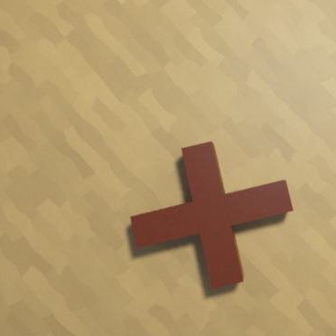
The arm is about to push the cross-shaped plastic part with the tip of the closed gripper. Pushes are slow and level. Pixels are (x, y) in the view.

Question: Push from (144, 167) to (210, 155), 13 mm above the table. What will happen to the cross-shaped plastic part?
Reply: It slides, and turns clockwise by about 30° (seen from above).

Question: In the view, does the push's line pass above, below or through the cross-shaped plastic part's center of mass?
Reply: Above it

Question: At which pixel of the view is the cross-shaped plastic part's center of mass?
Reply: (213, 212)

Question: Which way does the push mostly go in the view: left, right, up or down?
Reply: right
